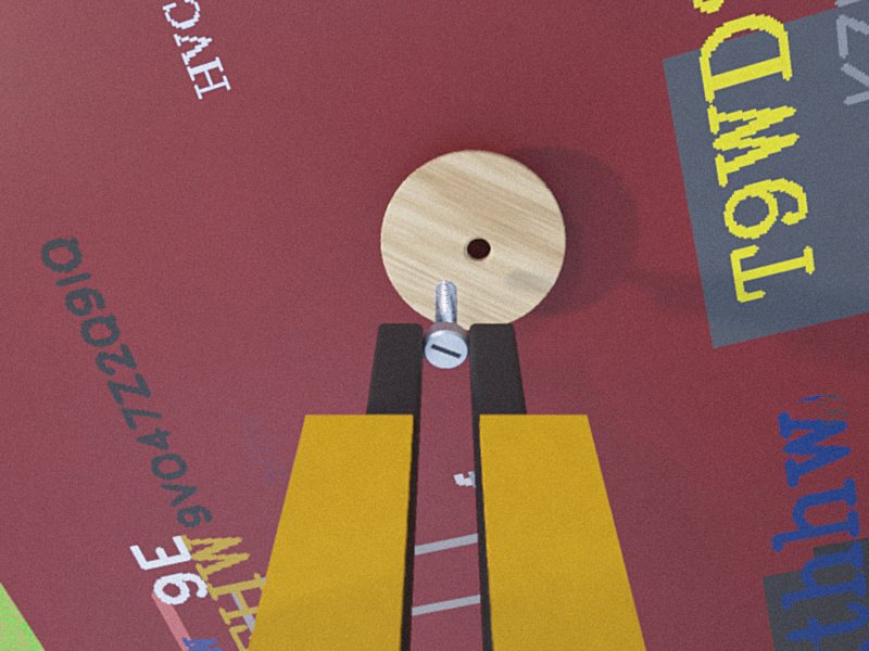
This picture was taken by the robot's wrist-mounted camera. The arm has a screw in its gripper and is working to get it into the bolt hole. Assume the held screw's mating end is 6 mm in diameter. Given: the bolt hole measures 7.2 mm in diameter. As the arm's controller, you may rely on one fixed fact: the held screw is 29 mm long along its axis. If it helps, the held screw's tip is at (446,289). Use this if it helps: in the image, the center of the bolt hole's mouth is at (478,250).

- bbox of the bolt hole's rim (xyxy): [466, 238, 491, 262]
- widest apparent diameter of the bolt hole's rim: 25 px
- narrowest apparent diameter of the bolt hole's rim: 24 px
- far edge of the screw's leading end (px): (445,298)
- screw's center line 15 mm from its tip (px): (446,319)
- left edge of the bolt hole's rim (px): (466,249)
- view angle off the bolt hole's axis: 17°
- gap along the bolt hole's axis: 14 mm
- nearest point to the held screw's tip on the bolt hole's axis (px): (478,265)
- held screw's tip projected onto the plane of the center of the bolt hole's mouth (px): (448,273)
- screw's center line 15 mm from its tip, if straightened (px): (443,309)

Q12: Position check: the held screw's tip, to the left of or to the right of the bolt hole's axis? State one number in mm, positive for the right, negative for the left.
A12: -8

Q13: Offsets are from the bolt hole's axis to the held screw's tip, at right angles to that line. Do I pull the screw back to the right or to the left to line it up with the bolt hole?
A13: right

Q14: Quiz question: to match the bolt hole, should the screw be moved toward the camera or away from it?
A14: Toward it

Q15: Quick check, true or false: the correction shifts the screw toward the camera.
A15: True

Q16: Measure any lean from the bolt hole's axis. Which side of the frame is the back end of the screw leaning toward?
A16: Right

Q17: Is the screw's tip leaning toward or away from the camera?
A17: It's leaning toward the camera.

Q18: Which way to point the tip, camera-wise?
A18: Away from the camera.
